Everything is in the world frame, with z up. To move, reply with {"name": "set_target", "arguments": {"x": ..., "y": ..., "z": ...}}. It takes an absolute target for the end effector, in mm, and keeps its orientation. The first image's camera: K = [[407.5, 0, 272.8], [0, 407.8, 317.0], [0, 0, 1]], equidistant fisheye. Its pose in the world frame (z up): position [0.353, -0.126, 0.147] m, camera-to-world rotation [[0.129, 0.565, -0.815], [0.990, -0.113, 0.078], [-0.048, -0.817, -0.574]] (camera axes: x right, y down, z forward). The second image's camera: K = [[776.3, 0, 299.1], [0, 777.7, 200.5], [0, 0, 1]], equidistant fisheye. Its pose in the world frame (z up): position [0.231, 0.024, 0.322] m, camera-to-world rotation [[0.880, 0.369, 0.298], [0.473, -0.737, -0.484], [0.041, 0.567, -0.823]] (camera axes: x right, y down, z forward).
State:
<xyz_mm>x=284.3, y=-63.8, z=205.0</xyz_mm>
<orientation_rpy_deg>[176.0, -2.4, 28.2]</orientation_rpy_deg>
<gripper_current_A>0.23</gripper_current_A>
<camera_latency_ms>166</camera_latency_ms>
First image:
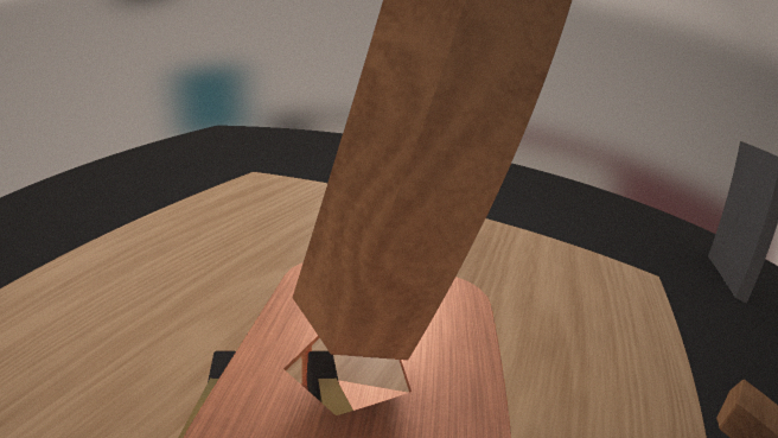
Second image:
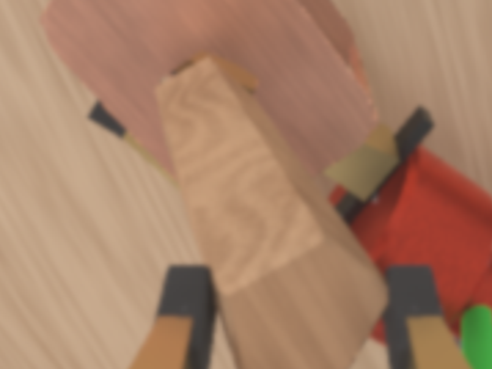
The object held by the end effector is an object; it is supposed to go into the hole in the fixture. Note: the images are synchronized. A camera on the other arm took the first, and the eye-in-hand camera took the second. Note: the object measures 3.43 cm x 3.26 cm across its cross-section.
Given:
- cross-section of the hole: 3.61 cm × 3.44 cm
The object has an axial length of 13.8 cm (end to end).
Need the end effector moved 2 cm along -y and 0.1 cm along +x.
{"name": "set_target", "arguments": {"x": 285.3, "y": -83.8, "z": 205.0}}

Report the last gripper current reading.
0.23 A
